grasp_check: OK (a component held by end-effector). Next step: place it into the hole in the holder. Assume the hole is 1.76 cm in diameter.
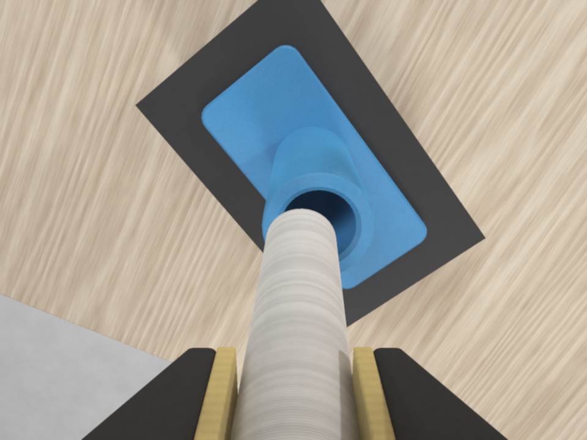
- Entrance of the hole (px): (318, 227)
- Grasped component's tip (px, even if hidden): (301, 238)
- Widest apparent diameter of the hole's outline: 76 px
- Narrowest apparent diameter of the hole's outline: 70 px
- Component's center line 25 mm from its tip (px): (299, 303)
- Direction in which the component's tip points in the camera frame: [0.03, -0.39, 0.92]
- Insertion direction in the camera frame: [0.01, -0.34, 0.94]
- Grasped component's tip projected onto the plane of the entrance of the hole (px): (301, 225)
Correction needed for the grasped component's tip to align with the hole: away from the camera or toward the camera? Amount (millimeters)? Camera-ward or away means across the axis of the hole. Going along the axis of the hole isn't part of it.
0.9 mm away
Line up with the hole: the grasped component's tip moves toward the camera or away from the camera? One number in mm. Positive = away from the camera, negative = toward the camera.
0.9
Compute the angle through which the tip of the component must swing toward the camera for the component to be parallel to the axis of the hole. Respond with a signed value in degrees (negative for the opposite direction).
-3
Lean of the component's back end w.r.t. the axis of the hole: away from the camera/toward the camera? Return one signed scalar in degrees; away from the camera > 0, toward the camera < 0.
3
